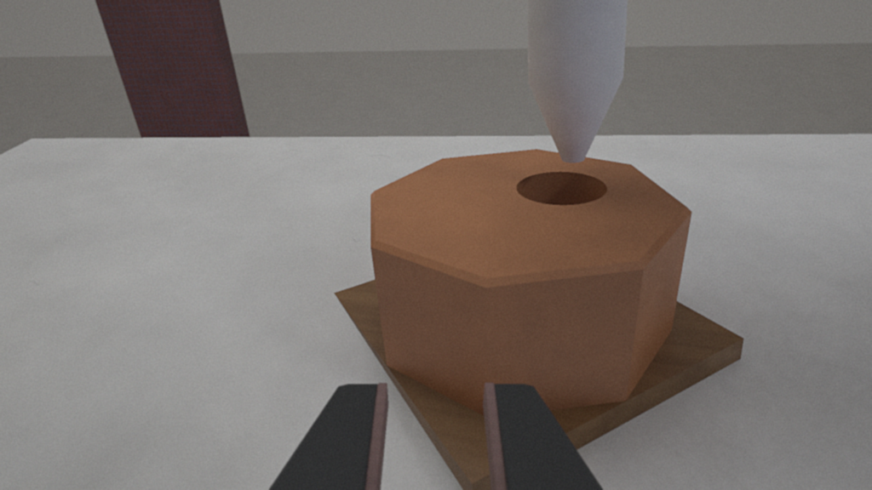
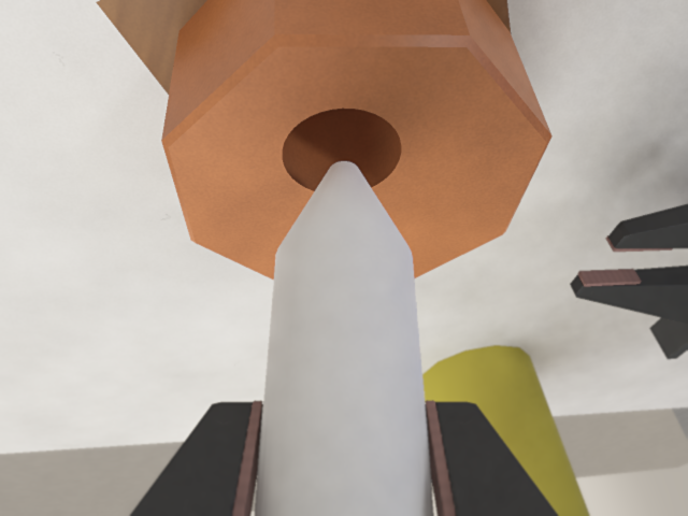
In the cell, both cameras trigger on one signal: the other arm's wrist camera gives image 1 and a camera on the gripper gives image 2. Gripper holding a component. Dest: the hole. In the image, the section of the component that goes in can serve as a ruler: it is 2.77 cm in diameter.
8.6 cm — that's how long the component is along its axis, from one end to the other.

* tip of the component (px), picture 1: [572, 159]
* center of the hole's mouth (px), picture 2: [341, 155]
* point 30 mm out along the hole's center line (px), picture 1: [565, 94]

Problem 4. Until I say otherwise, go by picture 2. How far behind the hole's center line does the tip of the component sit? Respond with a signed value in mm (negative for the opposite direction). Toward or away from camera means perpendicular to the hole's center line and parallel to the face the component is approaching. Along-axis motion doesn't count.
-4
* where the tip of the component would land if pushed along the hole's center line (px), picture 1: [571, 185]
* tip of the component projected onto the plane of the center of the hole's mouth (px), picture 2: [341, 144]
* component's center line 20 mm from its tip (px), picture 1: [574, 96]
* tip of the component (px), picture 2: [344, 171]
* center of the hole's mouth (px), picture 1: [560, 187]
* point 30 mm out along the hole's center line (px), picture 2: [351, 257]
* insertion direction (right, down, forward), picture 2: [-0.07, -0.82, 0.56]

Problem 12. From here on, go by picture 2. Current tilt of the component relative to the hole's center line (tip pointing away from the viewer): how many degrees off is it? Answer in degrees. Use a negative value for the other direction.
0
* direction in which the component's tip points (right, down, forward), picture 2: [0.00, -0.83, 0.56]

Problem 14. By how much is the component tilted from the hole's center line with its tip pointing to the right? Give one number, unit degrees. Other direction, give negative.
+4

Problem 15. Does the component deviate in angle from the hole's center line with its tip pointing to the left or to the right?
right
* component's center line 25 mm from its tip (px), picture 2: [344, 263]

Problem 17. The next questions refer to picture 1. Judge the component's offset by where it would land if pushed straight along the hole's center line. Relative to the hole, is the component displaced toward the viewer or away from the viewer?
Away from the viewer
